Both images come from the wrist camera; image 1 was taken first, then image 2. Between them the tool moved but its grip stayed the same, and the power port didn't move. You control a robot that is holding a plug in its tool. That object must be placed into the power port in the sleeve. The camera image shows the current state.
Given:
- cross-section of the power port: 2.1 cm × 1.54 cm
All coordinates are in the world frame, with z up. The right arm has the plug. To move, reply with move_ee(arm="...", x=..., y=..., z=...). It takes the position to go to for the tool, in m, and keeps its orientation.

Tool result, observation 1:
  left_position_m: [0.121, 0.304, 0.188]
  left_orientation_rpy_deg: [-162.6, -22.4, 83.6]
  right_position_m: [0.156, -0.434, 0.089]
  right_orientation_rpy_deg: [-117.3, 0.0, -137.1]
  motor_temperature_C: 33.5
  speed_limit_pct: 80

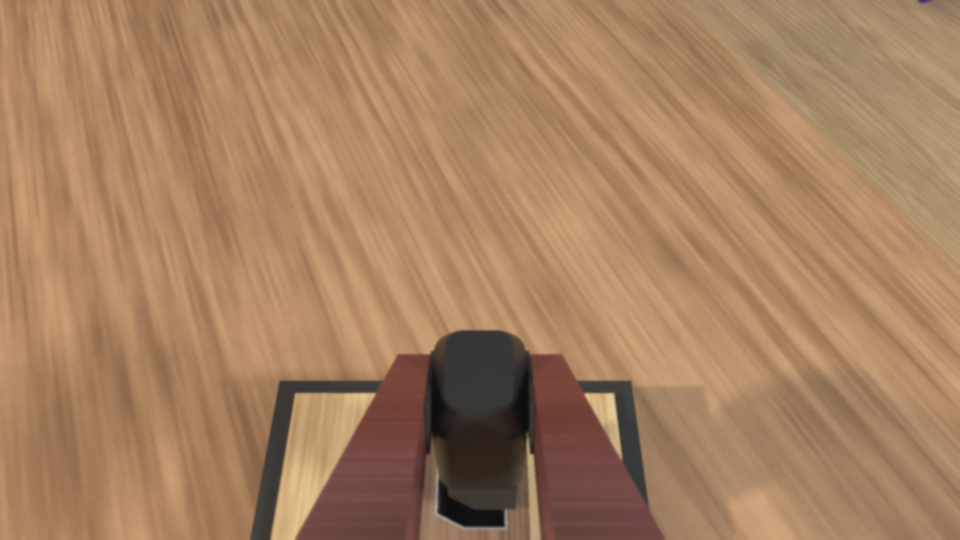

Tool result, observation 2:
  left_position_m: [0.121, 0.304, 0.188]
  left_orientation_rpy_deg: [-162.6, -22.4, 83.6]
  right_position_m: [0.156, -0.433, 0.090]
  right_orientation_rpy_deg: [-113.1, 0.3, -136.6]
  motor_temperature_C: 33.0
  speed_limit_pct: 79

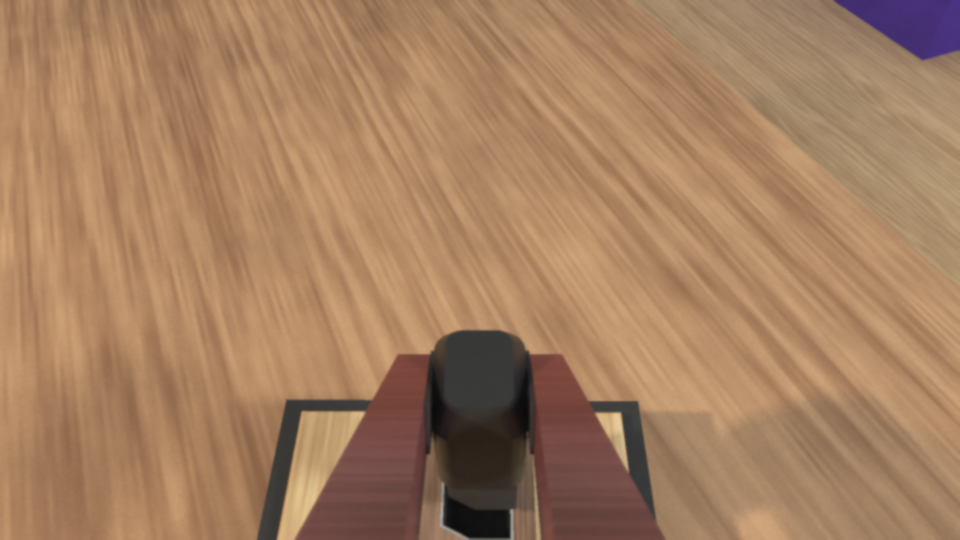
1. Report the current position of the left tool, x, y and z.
[0.121, 0.304, 0.188]
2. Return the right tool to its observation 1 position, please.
move_ee(arm="right", x=0.156, y=-0.434, z=0.089)
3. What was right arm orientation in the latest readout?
[-113.1, 0.3, -136.6]
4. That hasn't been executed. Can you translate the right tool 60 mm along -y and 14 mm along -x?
move_ee(arm="right", x=0.142, y=-0.493, z=0.090)
